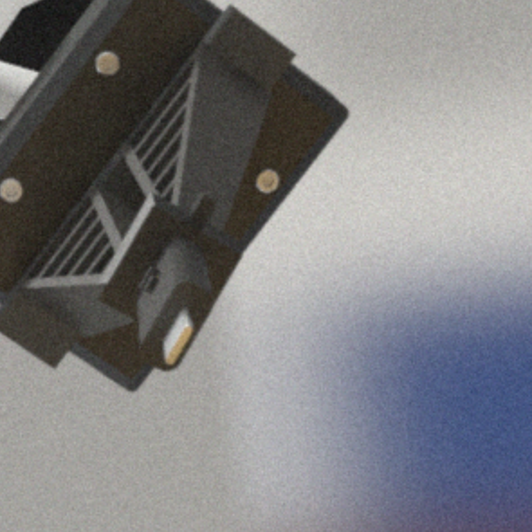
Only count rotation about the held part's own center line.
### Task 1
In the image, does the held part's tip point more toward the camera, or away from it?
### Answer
Toward
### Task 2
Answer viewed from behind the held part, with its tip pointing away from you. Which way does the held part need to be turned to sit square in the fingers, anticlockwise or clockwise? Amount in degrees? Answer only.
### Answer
7 deg anticlockwise
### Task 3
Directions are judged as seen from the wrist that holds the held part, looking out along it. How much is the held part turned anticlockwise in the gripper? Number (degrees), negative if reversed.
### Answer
-7
